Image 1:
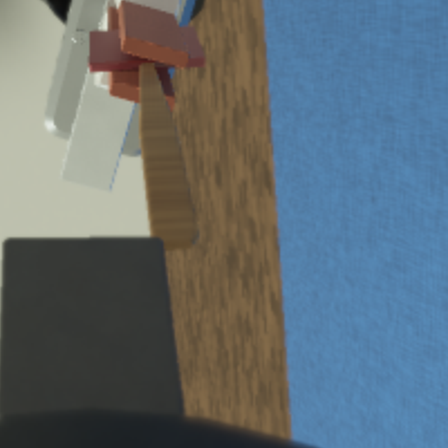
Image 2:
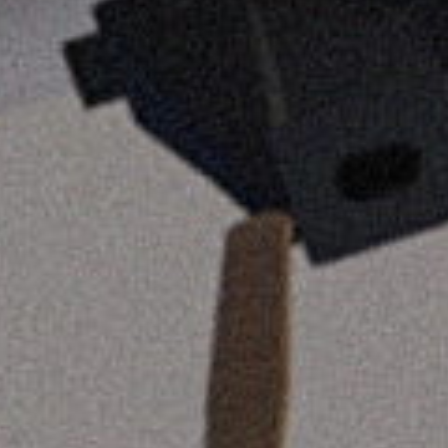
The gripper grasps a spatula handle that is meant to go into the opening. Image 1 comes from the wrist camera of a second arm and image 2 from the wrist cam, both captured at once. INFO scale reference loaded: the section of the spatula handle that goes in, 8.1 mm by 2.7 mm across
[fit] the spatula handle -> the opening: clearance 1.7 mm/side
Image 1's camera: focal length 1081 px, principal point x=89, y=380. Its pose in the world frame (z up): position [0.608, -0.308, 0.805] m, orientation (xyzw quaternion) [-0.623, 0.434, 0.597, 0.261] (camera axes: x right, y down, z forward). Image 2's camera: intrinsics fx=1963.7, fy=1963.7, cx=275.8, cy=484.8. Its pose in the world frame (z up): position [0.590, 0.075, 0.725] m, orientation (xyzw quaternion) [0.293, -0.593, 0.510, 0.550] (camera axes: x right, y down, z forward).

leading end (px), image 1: x=176, y=245
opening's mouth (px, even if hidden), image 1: x=82, y=283
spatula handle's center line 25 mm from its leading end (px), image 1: x=167, y=192
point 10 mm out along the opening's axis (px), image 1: x=80, y=242
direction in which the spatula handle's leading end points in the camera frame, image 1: [-0.01, 0.49, -0.87]
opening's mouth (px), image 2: x=377, y=171
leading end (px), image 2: x=258, y=221
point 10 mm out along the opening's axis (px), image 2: x=377, y=168
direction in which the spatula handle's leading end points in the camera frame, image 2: [0.01, -0.39, 0.92]
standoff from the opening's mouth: 11 mm
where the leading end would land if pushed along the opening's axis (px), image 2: x=264, y=221
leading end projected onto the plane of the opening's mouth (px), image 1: x=182, y=290
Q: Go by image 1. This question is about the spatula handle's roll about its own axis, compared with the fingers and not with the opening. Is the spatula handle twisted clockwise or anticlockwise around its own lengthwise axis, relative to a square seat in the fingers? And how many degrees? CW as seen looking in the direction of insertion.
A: clockwise, 18 degrees
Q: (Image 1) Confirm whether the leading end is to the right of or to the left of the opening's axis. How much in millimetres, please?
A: right, 15 mm
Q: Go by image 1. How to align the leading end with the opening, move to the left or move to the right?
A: left
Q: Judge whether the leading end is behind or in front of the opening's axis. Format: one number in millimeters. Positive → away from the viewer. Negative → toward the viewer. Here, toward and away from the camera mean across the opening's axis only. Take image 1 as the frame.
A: 3
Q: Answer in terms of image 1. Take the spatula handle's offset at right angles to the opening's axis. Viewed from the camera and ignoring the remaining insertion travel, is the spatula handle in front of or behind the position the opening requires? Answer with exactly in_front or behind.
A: behind
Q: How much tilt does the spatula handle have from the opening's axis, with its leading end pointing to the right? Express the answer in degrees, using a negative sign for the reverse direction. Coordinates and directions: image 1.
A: -1
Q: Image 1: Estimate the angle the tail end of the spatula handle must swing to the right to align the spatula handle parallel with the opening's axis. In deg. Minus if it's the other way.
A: -1
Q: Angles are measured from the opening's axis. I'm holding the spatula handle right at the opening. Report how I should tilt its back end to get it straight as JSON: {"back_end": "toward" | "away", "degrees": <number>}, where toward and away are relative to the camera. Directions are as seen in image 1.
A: {"back_end": "toward", "degrees": 16}
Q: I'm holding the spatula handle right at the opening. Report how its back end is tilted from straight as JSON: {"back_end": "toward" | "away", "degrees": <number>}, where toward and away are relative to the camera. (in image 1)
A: {"back_end": "away", "degrees": 16}
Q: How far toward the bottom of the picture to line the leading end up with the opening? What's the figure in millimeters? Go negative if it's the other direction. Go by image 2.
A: -6
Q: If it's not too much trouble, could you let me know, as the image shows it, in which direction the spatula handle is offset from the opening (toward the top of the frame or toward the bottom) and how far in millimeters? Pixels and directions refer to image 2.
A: Toward the bottom of the frame, 6 mm
